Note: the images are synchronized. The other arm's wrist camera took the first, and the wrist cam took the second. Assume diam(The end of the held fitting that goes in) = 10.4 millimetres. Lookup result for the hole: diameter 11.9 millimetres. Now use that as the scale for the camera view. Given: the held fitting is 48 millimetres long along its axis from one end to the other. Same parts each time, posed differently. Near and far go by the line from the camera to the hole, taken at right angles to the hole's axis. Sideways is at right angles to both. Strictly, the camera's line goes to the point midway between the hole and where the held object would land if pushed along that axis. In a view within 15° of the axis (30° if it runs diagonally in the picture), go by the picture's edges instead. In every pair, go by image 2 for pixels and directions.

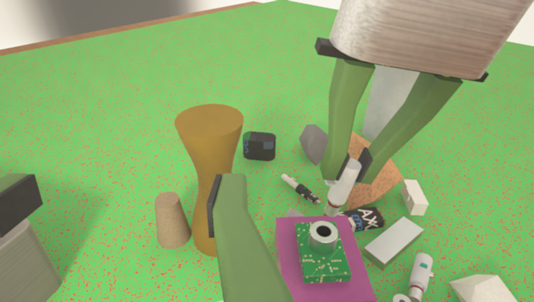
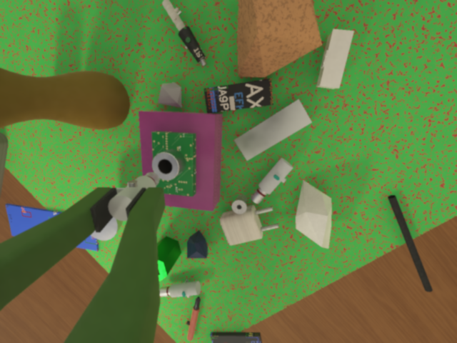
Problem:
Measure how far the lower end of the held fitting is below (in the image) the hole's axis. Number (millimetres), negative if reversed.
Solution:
3.3
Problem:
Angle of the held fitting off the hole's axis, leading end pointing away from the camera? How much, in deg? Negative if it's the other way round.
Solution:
8.5
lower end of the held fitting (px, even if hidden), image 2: (152, 179)
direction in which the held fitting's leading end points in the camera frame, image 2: [0.00, -0.28, 0.96]

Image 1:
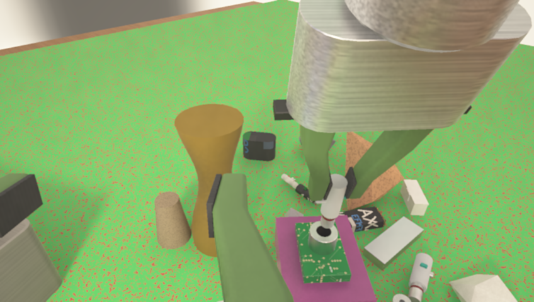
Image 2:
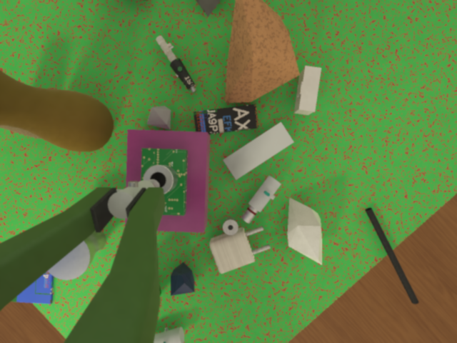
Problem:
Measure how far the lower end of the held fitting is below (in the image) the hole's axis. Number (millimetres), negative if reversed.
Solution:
3.5
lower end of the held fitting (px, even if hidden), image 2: (152, 186)
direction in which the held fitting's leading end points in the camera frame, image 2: [0.00, -0.14, 0.99]

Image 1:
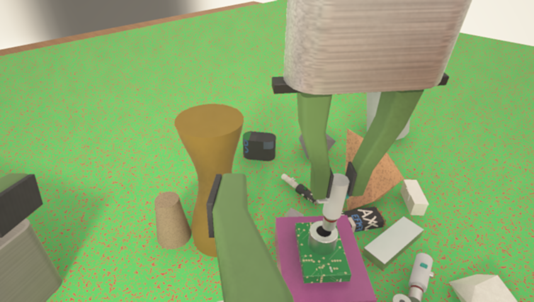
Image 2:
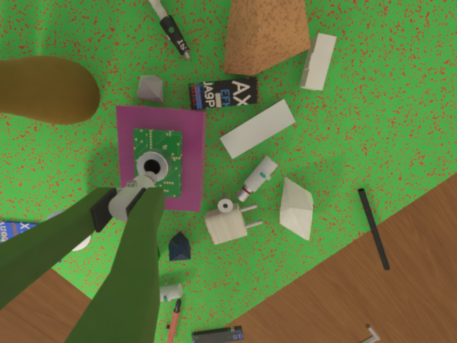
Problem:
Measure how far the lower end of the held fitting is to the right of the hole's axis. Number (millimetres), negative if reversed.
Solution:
1.2
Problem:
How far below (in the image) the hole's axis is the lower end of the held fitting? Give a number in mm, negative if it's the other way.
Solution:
4.9
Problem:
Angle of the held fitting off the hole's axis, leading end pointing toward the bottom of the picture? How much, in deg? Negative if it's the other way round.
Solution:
-0.7
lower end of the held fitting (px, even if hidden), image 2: (149, 178)
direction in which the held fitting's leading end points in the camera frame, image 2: [-0.04, -0.29, 0.95]

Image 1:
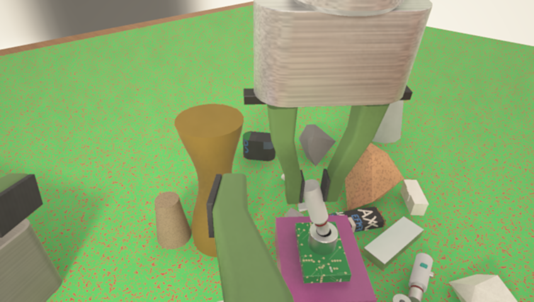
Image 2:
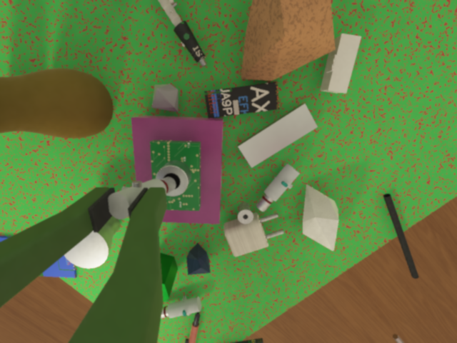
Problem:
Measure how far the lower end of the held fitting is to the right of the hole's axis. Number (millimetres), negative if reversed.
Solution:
-0.9
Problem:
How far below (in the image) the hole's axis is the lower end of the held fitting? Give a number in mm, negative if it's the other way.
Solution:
1.2
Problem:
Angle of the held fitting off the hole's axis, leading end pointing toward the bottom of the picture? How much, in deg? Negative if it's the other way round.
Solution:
4.8
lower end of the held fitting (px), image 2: (169, 184)
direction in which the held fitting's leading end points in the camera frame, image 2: [0.31, -0.18, 0.93]

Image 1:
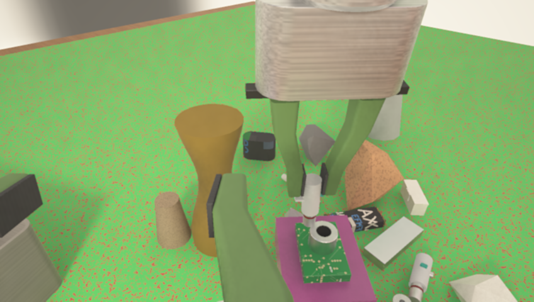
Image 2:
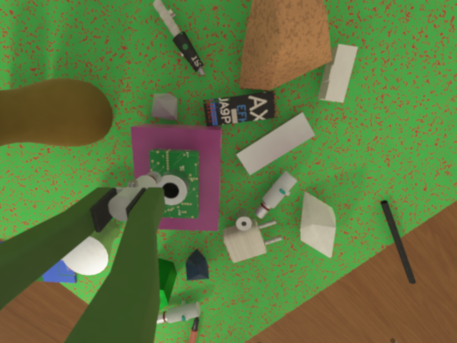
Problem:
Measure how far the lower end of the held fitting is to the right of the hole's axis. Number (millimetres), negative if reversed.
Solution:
-10.5
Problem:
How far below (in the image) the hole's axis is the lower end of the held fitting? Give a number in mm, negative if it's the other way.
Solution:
-9.6
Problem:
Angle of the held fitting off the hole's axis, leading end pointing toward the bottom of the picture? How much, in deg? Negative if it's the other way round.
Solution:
-1.1
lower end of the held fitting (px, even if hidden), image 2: (154, 178)
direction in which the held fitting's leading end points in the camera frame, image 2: [0.04, -0.30, 0.95]

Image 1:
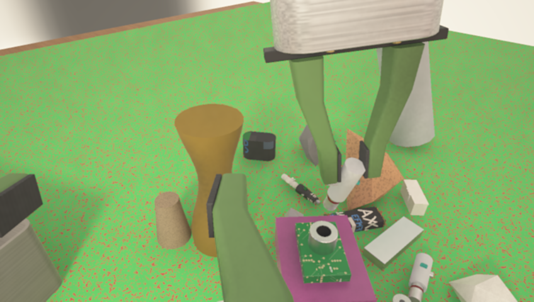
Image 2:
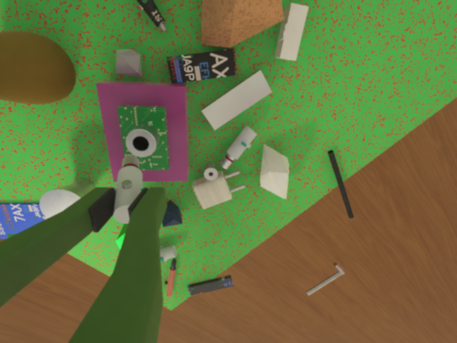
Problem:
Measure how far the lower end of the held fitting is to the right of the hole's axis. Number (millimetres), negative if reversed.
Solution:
0.1
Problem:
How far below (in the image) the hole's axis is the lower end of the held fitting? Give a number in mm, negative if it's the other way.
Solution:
2.2
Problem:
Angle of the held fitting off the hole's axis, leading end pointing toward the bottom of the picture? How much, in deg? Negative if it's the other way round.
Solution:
-13.8
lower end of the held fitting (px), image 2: (131, 161)
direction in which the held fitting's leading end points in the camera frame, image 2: [-0.29, -0.61, 0.74]
